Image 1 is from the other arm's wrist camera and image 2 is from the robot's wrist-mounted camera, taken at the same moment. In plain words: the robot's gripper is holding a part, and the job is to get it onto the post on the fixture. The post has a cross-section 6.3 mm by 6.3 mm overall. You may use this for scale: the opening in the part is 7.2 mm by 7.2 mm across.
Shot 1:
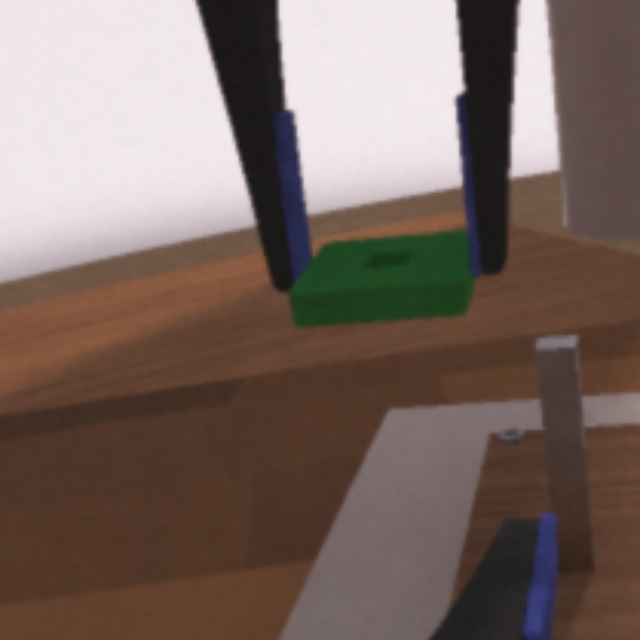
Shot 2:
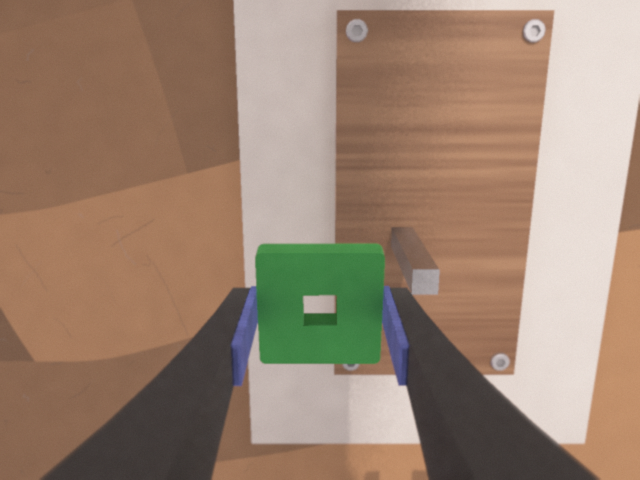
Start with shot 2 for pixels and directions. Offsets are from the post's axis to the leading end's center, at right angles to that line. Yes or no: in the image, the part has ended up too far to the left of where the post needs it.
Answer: Yes
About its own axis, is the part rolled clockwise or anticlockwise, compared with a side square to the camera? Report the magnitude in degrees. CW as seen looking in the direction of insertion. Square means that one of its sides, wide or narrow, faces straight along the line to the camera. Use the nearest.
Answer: 0.2° clockwise
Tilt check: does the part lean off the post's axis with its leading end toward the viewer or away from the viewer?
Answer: Toward
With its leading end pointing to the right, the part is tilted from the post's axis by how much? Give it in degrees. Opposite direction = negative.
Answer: 1.3
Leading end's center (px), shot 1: (392, 292)
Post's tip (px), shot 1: (556, 342)
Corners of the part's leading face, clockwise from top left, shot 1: (329, 272), (482, 259), (467, 316), (292, 329)
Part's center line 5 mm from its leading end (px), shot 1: (388, 262)
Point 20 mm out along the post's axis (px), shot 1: (546, 218)
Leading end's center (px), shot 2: (319, 298)
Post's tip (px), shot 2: (425, 282)
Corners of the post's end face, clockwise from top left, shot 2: (412, 269), (439, 269), (437, 294), (411, 294)
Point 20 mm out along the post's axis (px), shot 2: (443, 317)
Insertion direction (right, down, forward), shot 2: [0.00, -0.28, 0.96]
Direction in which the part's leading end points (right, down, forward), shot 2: [0.00, -0.37, 0.93]
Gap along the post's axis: 10 mm
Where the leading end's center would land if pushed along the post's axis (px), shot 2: (319, 282)
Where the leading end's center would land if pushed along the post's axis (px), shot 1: (400, 353)
